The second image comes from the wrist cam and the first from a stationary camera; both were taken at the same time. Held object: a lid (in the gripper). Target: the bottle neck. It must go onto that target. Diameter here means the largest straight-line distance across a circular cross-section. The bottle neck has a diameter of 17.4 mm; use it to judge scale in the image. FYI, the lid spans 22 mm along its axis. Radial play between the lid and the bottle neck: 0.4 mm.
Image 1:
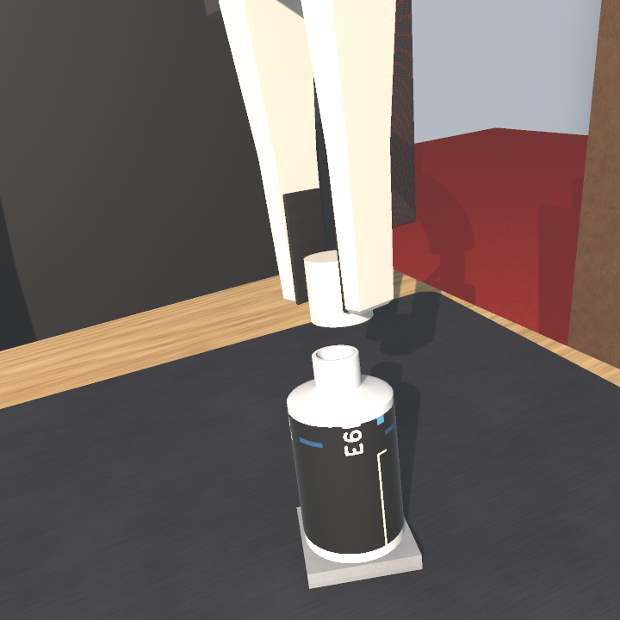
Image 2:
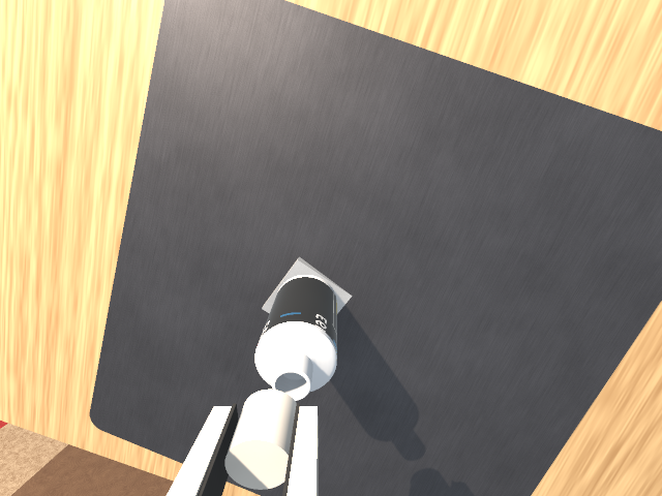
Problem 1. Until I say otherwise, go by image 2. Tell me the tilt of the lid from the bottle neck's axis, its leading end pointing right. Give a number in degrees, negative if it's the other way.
0
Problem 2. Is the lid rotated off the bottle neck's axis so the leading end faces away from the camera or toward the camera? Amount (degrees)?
0°
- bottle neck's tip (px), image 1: (335, 352)
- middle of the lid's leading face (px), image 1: (342, 318)
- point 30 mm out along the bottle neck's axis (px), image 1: (326, 273)
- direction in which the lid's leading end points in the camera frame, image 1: [0.11, 0.96, 0.27]
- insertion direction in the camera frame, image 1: [0.11, 0.96, 0.27]
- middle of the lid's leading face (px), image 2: (271, 411)
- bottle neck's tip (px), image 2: (291, 385)
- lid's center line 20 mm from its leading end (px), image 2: (260, 458)
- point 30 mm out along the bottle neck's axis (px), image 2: (279, 448)
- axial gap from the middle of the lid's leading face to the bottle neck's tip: 14.3 mm
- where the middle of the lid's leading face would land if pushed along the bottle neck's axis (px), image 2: (277, 385)
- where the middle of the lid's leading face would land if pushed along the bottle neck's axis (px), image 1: (345, 355)
